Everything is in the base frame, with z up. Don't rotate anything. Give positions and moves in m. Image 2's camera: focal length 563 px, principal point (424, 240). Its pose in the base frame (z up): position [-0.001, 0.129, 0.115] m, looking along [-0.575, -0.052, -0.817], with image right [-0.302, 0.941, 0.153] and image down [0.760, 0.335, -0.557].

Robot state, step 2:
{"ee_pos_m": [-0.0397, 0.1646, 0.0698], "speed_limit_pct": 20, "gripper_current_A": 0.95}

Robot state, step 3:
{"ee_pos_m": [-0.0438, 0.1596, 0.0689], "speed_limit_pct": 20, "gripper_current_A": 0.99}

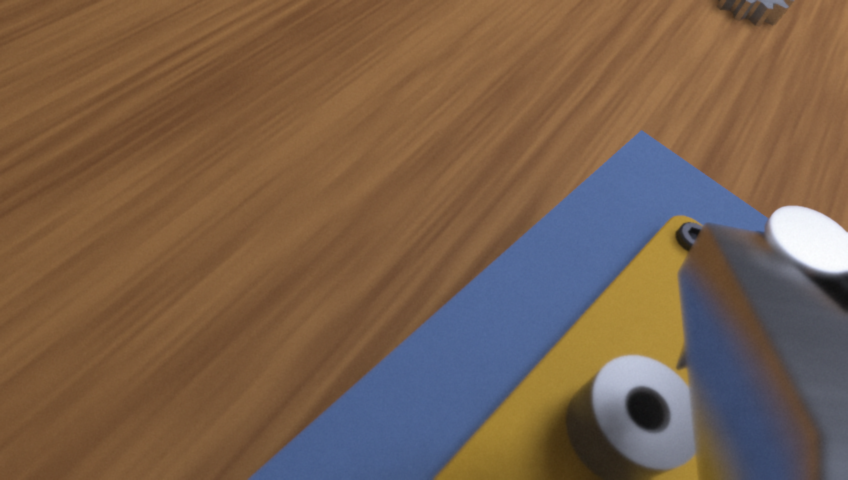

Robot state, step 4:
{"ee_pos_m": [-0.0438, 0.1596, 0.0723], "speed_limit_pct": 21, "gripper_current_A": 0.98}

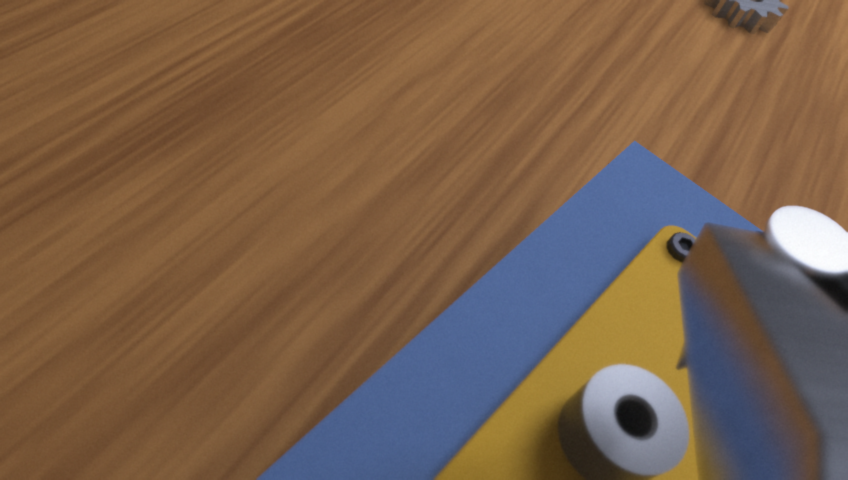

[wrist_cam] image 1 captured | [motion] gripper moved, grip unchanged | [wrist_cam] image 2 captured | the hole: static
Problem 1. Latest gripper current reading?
0.98 A
